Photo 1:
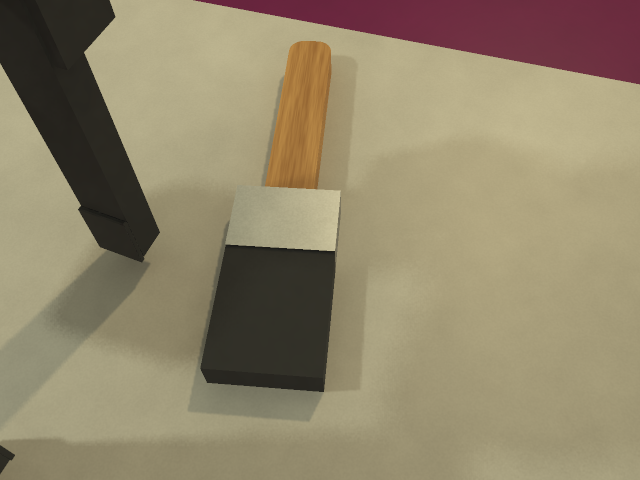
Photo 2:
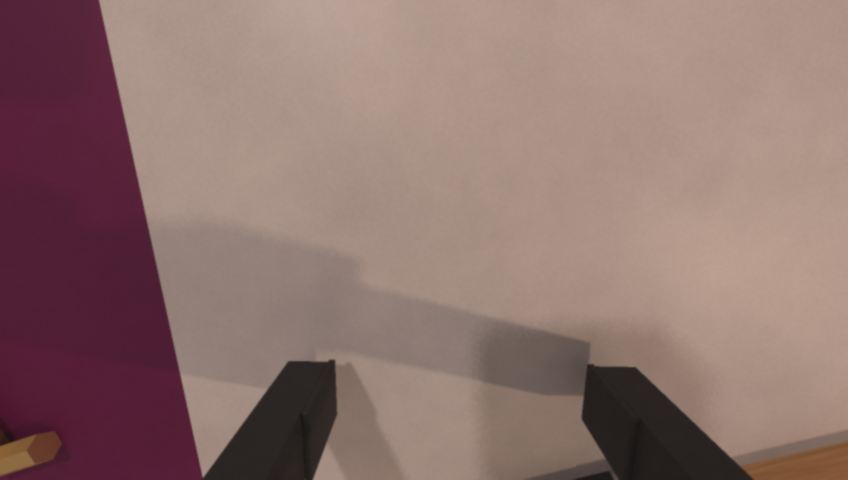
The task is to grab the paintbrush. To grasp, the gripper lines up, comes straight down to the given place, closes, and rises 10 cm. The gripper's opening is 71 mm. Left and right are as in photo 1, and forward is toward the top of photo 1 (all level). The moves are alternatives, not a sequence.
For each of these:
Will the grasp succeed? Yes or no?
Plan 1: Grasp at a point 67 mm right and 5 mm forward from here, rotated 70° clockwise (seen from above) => Yes
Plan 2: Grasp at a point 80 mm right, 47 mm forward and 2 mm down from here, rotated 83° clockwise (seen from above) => Yes
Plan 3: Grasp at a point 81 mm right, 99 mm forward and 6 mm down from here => No
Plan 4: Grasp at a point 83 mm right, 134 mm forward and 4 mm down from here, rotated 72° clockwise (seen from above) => Yes
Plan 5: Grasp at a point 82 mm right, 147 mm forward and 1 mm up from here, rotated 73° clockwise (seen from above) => No
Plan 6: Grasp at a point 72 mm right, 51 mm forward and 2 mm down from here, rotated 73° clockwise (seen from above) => Yes
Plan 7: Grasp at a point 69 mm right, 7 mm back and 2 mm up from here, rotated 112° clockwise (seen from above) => No
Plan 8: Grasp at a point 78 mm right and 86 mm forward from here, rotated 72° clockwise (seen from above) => Yes
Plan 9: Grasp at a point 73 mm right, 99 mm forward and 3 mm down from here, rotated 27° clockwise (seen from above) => Yes
